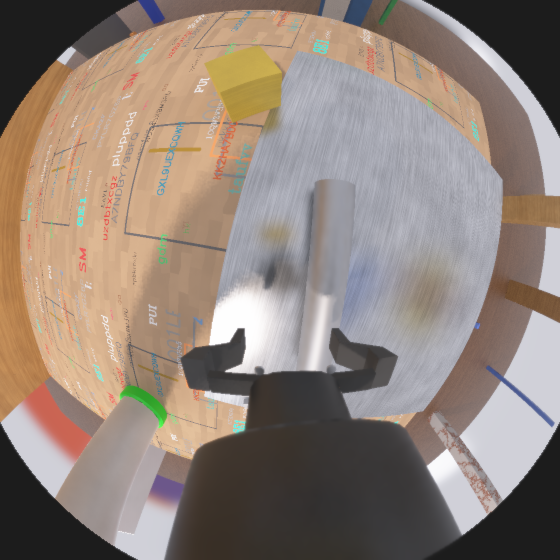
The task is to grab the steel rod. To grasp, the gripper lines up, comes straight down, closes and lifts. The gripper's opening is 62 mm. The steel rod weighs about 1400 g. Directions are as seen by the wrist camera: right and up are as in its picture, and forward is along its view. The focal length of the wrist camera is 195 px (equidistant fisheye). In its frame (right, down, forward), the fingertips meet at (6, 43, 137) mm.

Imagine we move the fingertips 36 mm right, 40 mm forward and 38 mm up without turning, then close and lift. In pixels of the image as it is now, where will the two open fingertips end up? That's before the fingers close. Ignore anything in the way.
(292, 285) and (356, 285)

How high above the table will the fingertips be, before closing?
9 mm

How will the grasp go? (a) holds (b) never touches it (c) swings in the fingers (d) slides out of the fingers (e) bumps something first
a

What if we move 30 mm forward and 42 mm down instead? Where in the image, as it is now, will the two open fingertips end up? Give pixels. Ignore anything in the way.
(253, 370) and (319, 370)

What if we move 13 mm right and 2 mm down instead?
(263, 341) and (346, 339)
